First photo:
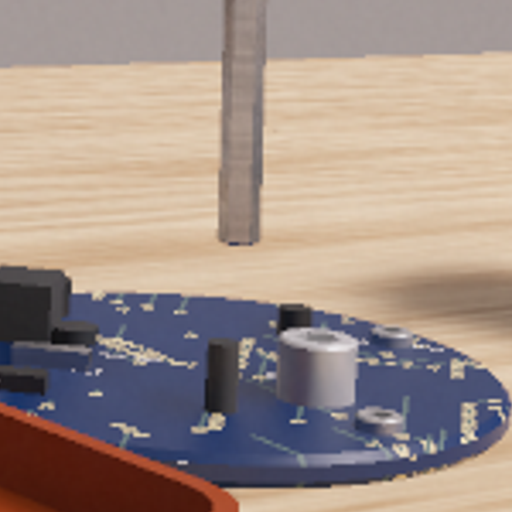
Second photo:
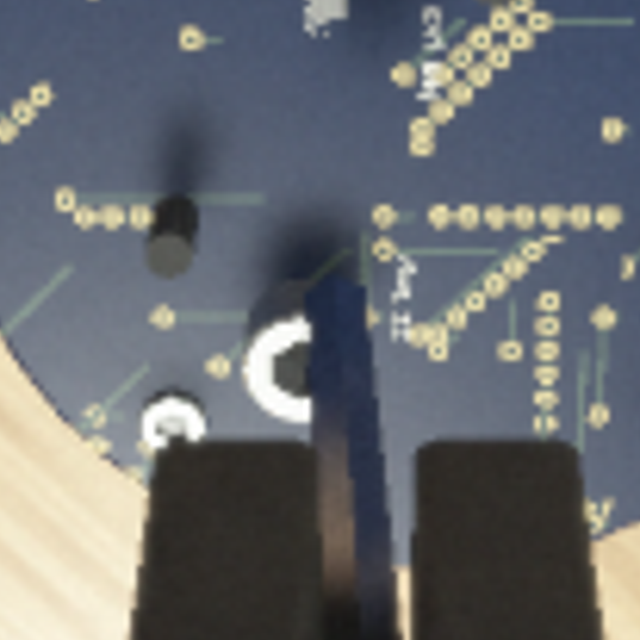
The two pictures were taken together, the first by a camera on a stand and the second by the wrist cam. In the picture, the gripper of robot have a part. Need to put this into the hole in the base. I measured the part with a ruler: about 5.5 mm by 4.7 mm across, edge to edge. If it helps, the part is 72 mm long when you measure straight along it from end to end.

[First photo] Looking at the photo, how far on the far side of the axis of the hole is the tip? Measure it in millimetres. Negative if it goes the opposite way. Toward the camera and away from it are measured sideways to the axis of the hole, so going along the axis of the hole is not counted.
4
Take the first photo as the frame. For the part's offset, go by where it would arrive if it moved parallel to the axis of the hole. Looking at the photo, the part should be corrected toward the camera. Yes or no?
Yes
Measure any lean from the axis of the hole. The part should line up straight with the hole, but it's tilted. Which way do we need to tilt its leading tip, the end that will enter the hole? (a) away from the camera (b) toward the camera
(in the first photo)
a
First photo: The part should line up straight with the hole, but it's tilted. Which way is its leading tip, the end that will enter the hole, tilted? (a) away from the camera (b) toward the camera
b
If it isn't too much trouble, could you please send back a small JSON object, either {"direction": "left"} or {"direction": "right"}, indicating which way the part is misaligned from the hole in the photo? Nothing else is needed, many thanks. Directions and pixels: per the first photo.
{"direction": "left"}
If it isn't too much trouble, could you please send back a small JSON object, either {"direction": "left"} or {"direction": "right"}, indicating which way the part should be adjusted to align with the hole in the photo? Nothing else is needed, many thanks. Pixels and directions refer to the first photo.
{"direction": "right"}
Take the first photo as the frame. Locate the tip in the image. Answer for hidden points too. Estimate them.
[238, 242]
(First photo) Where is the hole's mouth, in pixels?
[318, 337]
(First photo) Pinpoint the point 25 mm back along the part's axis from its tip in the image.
[244, 46]
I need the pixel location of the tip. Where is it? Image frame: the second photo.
[336, 304]
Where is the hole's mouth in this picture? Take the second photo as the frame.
[301, 370]
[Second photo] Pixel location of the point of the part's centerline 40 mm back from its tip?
[356, 554]
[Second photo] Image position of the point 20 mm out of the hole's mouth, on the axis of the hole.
[295, 489]
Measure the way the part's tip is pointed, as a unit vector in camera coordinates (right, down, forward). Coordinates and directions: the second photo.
[-0.04, -0.47, 0.88]
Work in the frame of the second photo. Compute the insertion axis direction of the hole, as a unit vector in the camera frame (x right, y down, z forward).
[0.00, -0.50, 0.87]
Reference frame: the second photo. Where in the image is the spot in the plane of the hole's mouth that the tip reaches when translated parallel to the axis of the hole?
[337, 250]
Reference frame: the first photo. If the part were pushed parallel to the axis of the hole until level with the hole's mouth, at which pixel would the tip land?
[233, 323]
